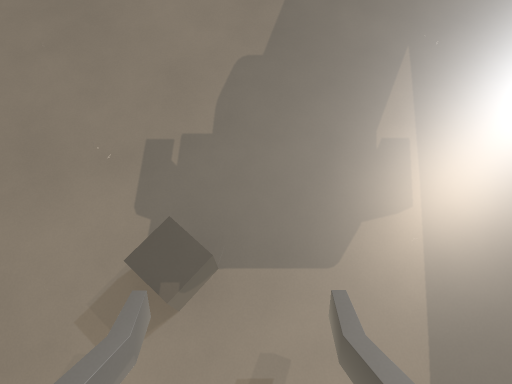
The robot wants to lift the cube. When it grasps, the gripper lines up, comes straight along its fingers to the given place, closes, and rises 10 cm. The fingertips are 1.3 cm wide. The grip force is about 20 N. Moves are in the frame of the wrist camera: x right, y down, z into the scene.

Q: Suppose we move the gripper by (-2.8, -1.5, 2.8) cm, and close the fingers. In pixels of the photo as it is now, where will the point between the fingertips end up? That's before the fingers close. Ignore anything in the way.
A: (176, 250)

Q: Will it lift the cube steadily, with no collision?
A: Yes.
